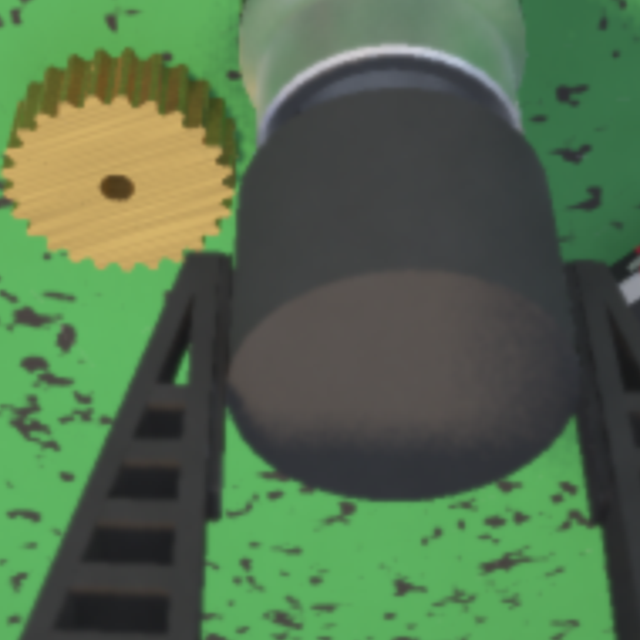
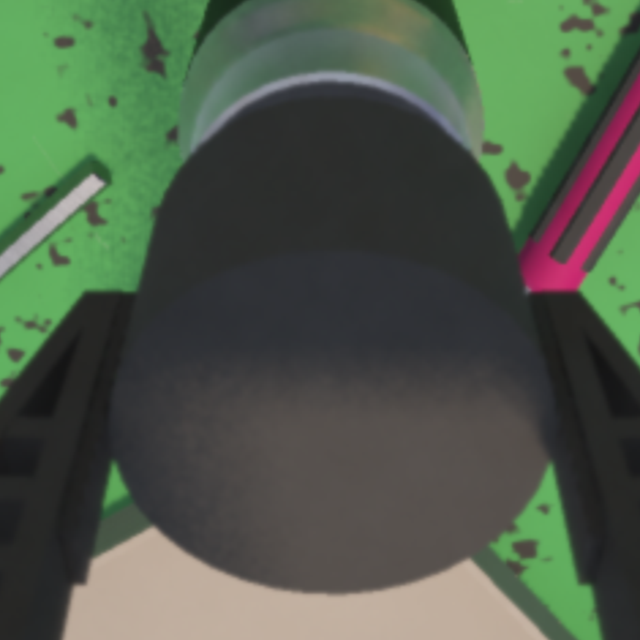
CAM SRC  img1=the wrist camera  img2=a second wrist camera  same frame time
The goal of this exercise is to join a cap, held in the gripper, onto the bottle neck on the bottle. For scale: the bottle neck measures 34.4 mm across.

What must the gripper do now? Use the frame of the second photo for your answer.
It's lined up and straight, so guide it straight on.
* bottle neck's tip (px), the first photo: [390, 159]
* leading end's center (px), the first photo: [393, 210]
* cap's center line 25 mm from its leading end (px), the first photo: [402, 365]
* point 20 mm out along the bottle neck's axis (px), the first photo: [397, 270]
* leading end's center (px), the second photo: [331, 261]
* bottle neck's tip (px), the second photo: [331, 215]
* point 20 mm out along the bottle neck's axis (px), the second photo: [331, 315]
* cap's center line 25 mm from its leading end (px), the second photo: [332, 409]
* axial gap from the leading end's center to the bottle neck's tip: 9.8 mm
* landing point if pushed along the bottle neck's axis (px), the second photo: [331, 215]
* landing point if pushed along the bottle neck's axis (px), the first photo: [390, 158]
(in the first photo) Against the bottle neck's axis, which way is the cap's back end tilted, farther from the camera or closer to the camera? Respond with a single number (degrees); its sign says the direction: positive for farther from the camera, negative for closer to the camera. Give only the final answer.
0
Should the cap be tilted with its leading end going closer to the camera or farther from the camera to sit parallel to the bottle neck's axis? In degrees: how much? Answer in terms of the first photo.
0°
